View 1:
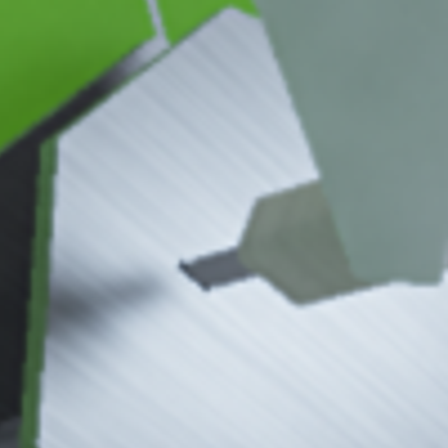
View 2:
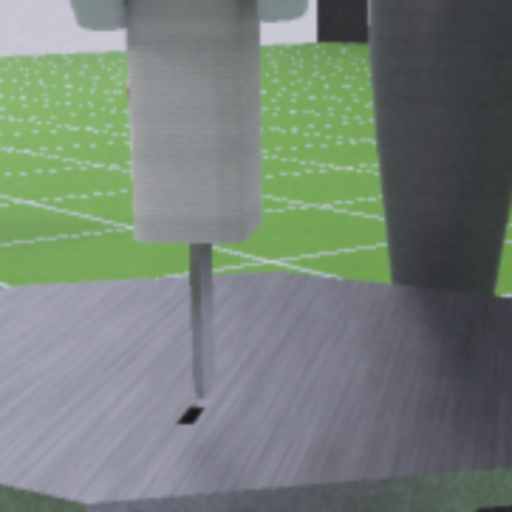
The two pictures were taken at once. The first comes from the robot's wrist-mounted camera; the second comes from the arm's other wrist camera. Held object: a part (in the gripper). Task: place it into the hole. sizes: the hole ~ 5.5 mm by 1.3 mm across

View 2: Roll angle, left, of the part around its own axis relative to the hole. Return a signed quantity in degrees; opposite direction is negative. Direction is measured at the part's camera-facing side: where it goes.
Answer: 0

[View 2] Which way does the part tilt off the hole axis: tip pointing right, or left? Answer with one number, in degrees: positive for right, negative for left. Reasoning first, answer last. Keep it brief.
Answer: Tip at (204,393)
30 mm back along its center line: (195,47)
If it were straight, that would be at (195,47)
The difference has a component of 0.2 px left
At about 11.93 px/mm, that's 0.2 / 11.93 = 0.0 mm
Its back end leans asin(0.0 / 30) = 0° that way
Final answer: 0

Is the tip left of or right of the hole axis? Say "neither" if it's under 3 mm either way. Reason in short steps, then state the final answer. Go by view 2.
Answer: Tip at (204,393), hole at (191,415)
Gap along the axis ≈ 2.6 mm
Pushed straight in, it lands at (205,421)
Its miss has a component of 14.0 px right
Scale that way ≈ 10.71 px/mm
Offset = 14.0 / 10.71 = 1.3 mm
Final answer: neither

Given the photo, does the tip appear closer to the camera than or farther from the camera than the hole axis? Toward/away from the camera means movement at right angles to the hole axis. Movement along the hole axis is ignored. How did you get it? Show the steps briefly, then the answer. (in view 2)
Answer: View 2: tip at (204,393), hole at (191,415)
View 1: tip at (195,276), hole at (194,276)
Let g be the gap along the axis, d the offset away from view 2's camera, and s the offset to the right in view 2
s ≈ 1.3 mm
In view 2 it looks 2.0 mm out along the axis: 0.96 g + 0.29 d = 2.0
In view 1 it looks 0.0 mm across the axis (down is positive): 0.55 d + 0.83 s = 0.0
Solving: g = 2.7 mm, d = -2.0 mm
Final answer: Closer
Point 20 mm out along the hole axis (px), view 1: (310,244)
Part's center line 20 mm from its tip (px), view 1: (312,243)
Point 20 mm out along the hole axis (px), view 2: (184,198)
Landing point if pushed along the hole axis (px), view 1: (180,280)
